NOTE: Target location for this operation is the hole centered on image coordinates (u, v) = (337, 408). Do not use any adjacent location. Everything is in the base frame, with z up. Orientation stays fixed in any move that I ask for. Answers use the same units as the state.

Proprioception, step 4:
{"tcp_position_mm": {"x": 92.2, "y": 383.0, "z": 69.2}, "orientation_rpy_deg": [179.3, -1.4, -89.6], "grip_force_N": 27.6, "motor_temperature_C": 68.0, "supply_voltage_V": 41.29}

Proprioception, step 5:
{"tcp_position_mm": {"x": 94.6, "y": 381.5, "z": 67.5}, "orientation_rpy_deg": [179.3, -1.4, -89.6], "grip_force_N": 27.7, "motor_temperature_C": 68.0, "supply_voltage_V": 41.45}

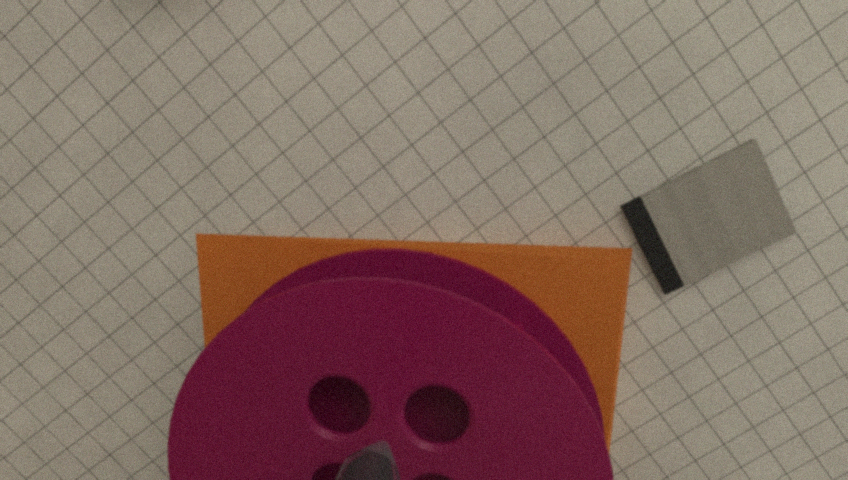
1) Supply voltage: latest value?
41.45 V
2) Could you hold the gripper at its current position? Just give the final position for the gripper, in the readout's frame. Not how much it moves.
{"x": 94.6, "y": 381.5, "z": 67.5}
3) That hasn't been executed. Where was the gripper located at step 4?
{"x": 92.2, "y": 383.0, "z": 69.2}
